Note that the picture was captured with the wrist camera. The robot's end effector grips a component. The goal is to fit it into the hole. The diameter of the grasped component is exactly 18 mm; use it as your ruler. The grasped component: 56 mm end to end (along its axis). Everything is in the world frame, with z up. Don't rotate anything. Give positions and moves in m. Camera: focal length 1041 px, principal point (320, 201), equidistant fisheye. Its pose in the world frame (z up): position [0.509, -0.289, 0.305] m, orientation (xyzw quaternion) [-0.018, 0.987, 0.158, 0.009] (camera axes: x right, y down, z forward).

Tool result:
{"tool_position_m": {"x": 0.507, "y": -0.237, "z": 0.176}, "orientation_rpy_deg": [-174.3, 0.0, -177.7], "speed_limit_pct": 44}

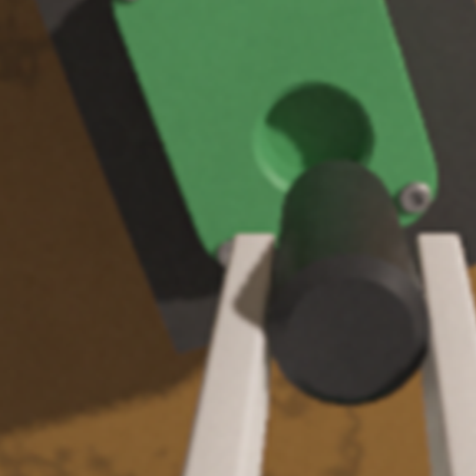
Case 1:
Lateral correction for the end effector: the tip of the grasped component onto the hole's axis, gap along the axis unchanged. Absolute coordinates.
{"x": 0.512, "y": -0.239, "z": 0.176}
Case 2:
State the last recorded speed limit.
44%
